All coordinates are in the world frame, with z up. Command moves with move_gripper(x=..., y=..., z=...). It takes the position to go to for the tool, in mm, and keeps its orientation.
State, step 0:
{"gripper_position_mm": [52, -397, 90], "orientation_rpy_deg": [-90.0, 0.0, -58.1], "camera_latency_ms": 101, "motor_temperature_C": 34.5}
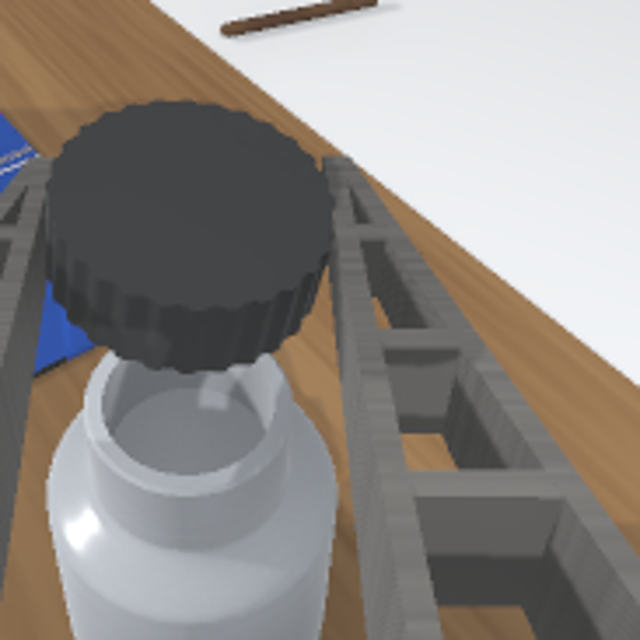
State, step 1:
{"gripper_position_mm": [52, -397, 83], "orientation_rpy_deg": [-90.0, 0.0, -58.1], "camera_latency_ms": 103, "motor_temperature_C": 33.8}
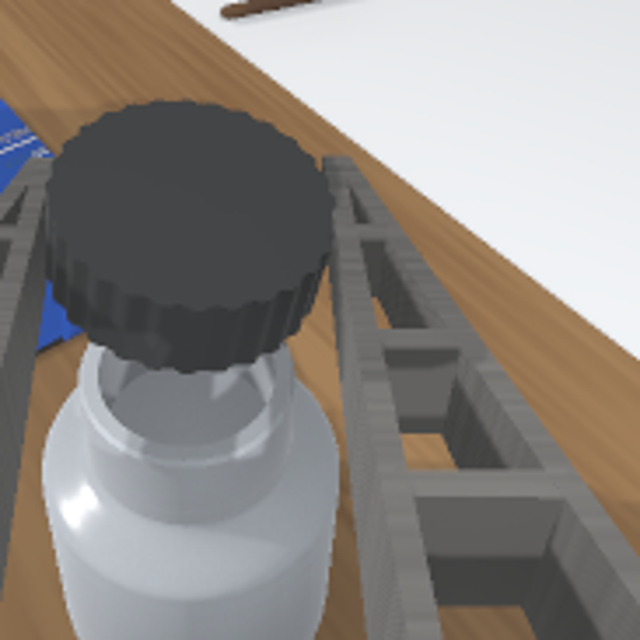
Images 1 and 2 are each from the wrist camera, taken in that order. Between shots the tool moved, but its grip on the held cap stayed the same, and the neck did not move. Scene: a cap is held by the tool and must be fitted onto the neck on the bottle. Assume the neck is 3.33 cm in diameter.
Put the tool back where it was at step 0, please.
move_gripper(x=52, y=-397, z=90)
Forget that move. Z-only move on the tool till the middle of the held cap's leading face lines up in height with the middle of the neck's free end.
move_gripper(x=52, y=-397, z=66)
